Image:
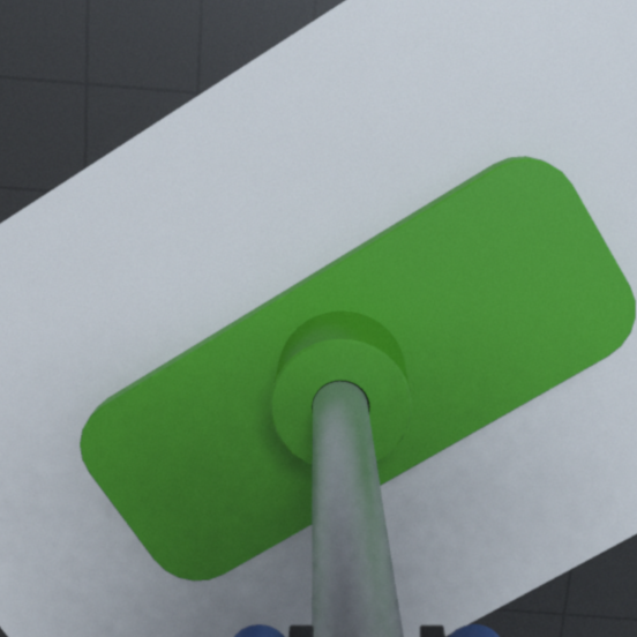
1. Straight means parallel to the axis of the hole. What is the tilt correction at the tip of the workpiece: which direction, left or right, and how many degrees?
Right, 2°

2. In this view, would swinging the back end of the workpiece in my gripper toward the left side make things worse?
No

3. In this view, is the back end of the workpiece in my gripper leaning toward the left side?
No
